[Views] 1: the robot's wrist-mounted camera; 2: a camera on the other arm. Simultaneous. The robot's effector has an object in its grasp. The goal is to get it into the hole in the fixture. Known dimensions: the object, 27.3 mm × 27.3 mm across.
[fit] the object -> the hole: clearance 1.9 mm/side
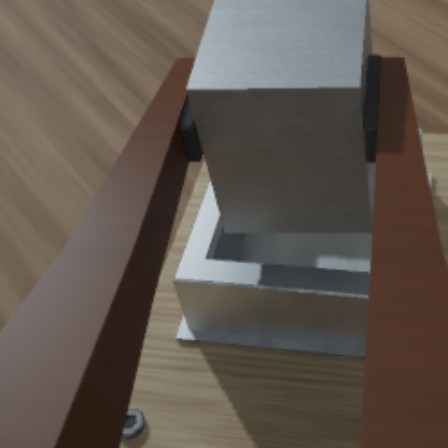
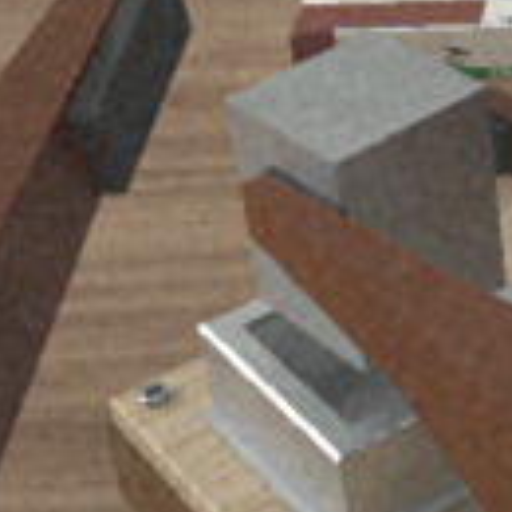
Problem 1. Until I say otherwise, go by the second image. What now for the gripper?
Turn the object 5° clockwise, as seen from its top. Then guide it straight in.
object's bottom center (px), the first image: [305, 175]
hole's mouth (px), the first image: [307, 197]
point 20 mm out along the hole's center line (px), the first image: [297, 127]
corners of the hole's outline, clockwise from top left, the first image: [251, 136], [393, 145], [374, 269], [211, 255]
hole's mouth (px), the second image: [387, 327]
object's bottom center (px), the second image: [383, 292]
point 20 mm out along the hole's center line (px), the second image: [373, 219]
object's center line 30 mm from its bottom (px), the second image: [360, 127]
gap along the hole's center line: 6.4 mm
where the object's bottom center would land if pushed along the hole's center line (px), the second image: [387, 326]
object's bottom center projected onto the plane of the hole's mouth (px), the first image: [308, 196]
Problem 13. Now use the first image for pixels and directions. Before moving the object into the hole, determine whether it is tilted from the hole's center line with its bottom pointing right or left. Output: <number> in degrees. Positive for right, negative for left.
+1
